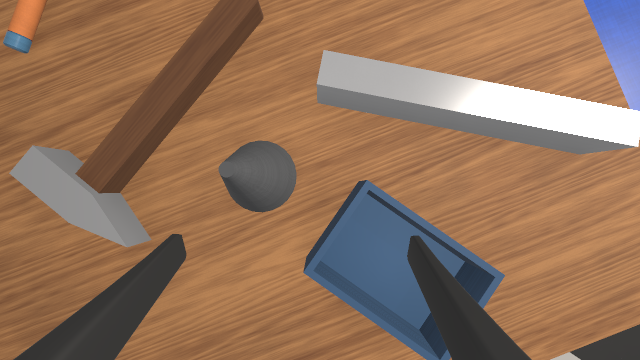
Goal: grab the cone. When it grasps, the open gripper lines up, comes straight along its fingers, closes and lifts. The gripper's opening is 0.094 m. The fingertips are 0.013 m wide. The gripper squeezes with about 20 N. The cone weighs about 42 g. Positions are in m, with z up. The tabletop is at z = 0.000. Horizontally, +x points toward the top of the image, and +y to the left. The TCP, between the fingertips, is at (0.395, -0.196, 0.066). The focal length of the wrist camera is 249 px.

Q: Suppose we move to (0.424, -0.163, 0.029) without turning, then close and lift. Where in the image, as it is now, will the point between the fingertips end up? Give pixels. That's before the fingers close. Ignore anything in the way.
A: (245, 179)

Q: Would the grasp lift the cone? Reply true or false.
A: true
